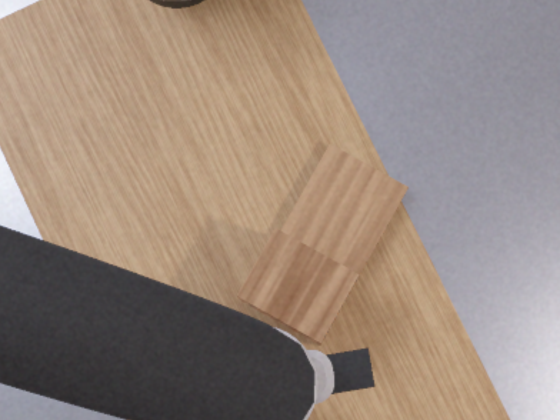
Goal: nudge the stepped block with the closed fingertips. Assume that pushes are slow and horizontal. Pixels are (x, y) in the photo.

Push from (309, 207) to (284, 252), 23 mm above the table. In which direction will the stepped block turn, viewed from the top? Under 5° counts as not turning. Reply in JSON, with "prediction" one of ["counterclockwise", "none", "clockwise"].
{"prediction": "counterclockwise"}
